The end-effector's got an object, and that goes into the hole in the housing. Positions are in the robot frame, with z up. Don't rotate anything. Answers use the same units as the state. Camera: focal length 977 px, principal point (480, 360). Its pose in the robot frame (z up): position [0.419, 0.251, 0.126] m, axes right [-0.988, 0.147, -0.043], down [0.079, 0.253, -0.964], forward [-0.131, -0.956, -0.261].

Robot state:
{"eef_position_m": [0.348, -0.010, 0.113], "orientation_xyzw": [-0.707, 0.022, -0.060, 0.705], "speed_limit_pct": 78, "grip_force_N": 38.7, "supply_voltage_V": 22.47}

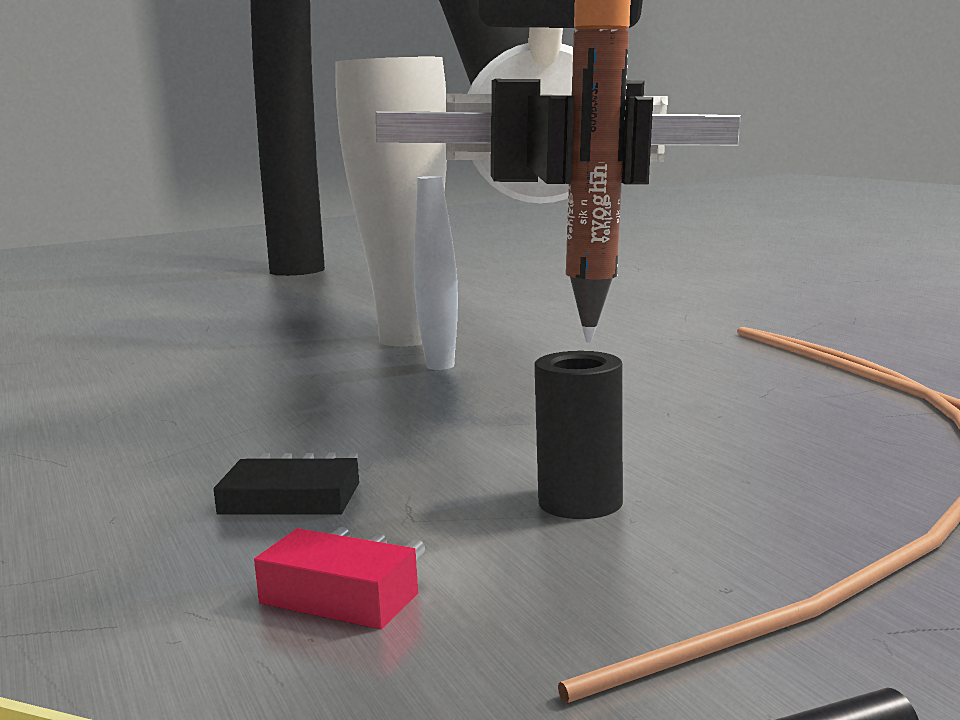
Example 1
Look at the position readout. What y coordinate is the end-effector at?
-0.010

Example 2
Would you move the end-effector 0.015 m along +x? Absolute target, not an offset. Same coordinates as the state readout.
[0.363, -0.010, 0.113]

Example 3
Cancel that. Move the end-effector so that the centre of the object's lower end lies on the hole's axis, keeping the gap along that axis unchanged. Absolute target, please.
[0.348, -0.024, 0.113]
